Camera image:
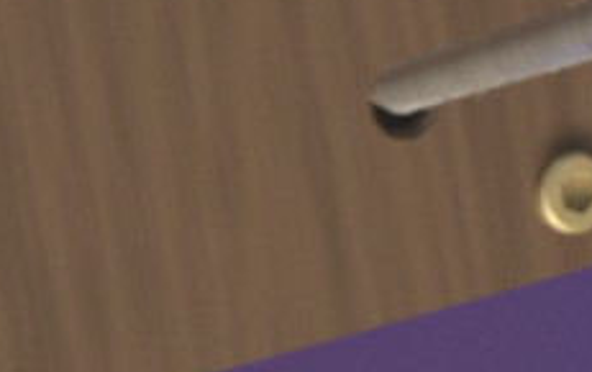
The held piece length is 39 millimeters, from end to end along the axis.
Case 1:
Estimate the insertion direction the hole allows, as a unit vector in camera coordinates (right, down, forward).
[-0.52, 0.00, 0.85]
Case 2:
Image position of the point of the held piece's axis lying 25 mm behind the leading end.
[556, 38]
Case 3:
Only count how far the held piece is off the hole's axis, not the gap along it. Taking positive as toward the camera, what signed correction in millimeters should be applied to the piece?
-5.7 mm
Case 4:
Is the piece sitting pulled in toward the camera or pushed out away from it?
Pulled in toward the camera, 5.7 mm.
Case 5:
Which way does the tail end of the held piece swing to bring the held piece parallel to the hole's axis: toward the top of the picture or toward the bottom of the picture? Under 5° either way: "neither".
down
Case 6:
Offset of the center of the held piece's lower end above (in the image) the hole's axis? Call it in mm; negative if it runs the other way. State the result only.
0.1
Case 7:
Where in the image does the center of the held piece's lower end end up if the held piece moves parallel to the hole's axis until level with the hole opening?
[323, 91]
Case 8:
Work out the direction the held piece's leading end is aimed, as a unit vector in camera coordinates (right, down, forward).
[-0.52, 0.16, 0.84]
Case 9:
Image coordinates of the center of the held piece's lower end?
[371, 96]
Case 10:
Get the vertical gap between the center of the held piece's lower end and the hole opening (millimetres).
8.3 mm
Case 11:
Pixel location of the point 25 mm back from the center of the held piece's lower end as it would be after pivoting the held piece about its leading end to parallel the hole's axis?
[559, 115]
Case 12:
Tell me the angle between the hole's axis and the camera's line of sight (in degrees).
23°
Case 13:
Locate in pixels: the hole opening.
[405, 101]
